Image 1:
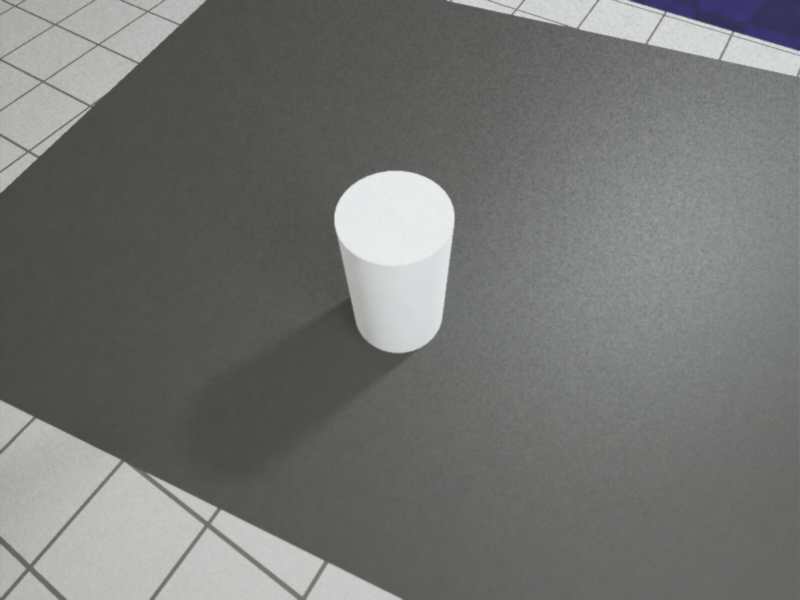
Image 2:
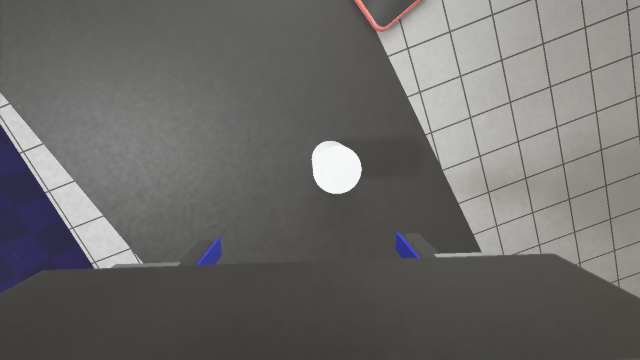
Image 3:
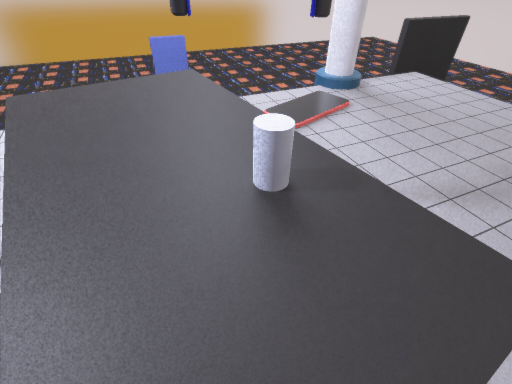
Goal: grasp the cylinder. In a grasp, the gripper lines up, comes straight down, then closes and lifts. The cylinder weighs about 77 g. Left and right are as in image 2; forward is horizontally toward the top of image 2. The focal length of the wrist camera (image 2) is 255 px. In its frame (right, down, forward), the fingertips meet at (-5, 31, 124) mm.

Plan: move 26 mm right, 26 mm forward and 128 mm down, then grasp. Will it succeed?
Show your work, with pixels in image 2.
Open fingertips: (291, 158) and (379, 157)
Their height above the table: 30 mm
Way in: clear.
The fingers overlap it by 39 mm from their tips.
Width at the pads: 39 mm
Once gripped, the pads press on it about 5° from head-on.
Weight: about 77 g
Center of mass: (333, 163), 5 mm horizontally from the middle of where it's gripped
The pads can hold that.
Answer: Yes

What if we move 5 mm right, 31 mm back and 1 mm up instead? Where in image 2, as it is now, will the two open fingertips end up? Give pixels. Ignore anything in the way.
(235, 302) and (401, 296)

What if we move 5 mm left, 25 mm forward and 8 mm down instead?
(212, 192) and (384, 188)

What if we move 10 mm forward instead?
(219, 225) and (397, 221)

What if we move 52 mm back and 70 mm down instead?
(256, 266) and (362, 262)

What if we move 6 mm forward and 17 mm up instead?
(206, 251) and (410, 244)

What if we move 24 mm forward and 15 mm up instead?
(204, 207) and (411, 202)
